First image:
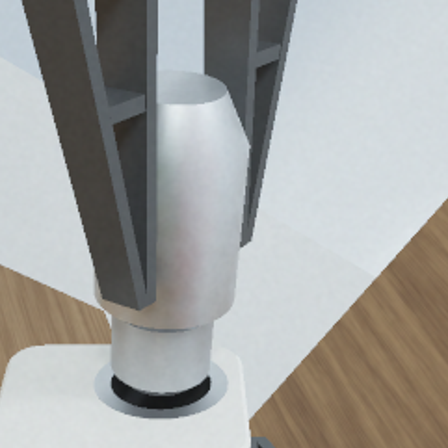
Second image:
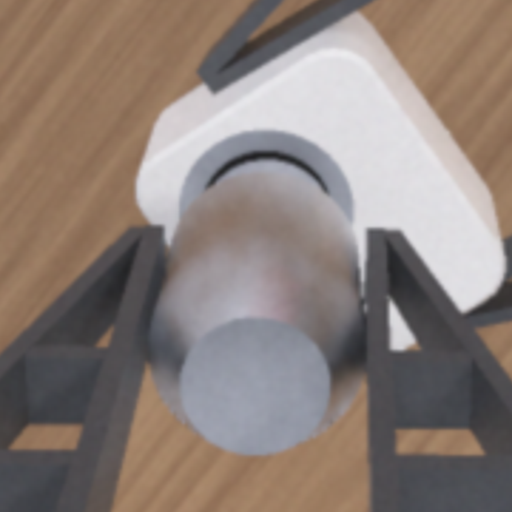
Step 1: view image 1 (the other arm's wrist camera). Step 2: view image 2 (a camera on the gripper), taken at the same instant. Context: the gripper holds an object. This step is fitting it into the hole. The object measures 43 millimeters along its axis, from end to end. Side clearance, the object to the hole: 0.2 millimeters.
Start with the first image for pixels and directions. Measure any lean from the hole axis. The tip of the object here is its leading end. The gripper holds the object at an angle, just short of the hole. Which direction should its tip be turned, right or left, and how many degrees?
Right, 3 degrees
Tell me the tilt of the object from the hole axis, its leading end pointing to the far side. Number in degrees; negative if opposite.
4
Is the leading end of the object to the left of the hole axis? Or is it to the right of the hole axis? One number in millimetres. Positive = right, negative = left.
-0.2
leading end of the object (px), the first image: [159, 375]
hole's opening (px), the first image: [161, 382]
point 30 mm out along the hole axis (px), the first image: [159, 184]
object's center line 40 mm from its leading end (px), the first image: [174, 107]
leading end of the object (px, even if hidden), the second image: [267, 216]
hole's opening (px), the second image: [266, 211]
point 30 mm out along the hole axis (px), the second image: [249, 344]
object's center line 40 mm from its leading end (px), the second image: [256, 373]
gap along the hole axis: 1.2 mm
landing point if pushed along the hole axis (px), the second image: [268, 212]
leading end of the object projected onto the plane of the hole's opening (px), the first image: [159, 382]
